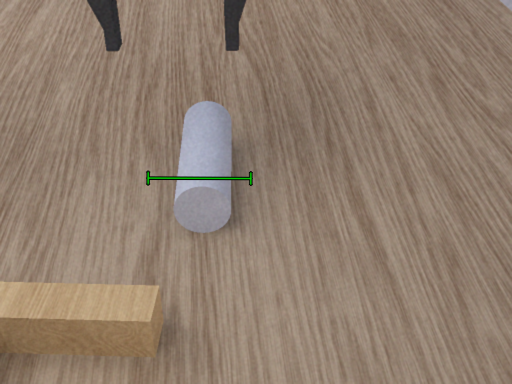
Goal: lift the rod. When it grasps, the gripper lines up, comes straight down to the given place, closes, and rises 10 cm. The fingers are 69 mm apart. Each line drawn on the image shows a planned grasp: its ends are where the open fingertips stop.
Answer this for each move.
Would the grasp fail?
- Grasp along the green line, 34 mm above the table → Yes
